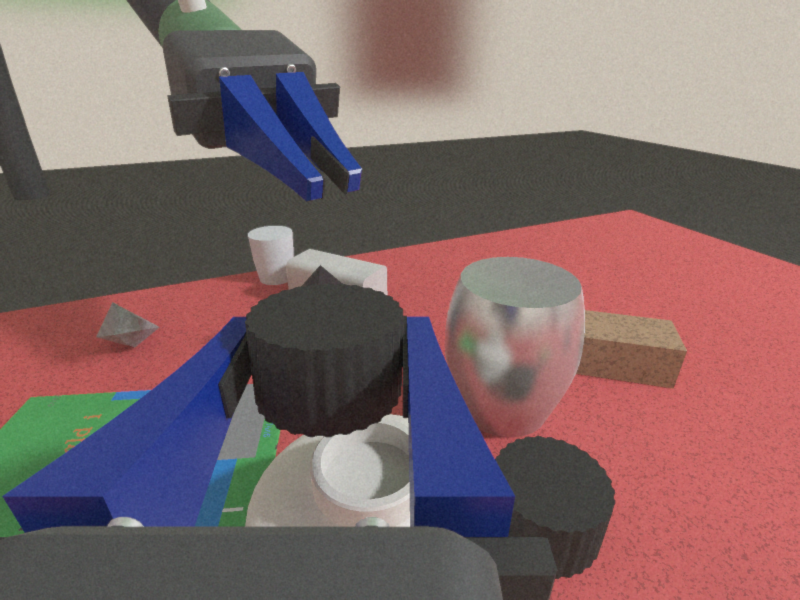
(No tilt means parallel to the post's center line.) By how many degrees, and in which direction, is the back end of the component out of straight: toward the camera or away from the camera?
5°, away from the camera
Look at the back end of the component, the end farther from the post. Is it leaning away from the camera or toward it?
Away
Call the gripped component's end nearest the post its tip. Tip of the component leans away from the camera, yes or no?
No
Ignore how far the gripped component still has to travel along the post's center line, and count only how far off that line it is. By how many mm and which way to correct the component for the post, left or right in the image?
10.9 mm right
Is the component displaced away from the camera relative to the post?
Yes
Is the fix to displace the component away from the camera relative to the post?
No
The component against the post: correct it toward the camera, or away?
toward the camera
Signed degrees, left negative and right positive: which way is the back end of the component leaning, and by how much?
+2°
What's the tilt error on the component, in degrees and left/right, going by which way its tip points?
2° left
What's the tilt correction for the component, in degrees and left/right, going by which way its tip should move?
2° right
